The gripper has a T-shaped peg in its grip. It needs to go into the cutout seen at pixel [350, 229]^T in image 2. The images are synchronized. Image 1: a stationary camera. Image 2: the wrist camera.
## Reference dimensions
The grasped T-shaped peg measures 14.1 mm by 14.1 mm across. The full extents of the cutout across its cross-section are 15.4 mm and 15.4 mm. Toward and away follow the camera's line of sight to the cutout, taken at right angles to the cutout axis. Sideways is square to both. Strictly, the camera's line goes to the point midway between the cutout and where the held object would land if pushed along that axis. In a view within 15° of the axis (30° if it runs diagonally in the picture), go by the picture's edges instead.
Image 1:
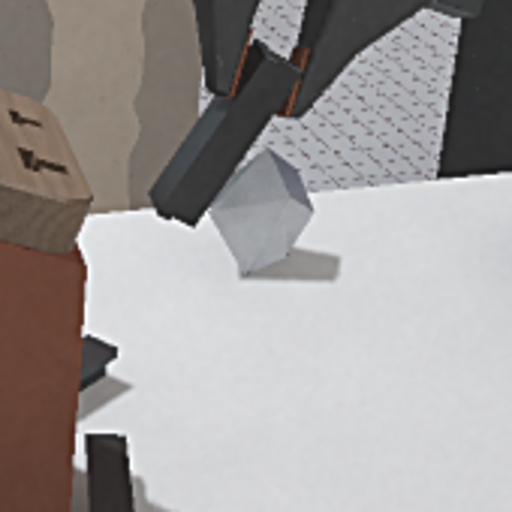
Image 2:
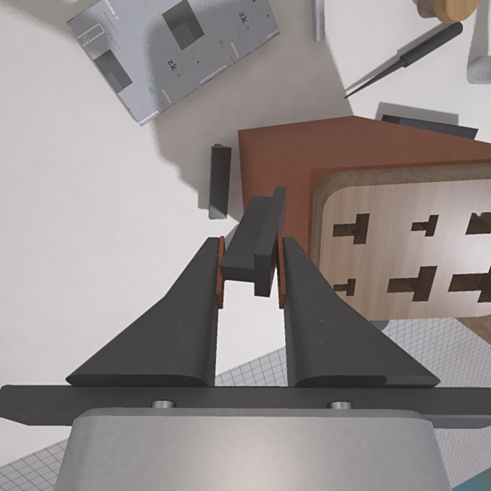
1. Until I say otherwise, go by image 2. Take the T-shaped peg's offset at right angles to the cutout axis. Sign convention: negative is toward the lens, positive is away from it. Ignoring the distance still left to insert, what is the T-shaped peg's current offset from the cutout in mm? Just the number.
-28
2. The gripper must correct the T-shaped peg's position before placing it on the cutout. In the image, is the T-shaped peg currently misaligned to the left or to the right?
To the left
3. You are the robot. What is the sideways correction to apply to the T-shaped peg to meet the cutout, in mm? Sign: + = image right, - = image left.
+28 mm
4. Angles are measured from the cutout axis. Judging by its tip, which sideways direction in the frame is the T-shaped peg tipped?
Right
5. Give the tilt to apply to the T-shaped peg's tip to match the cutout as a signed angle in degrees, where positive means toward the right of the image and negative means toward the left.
-8.6°
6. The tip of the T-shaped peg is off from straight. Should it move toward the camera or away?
toward
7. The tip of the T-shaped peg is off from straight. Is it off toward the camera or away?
away
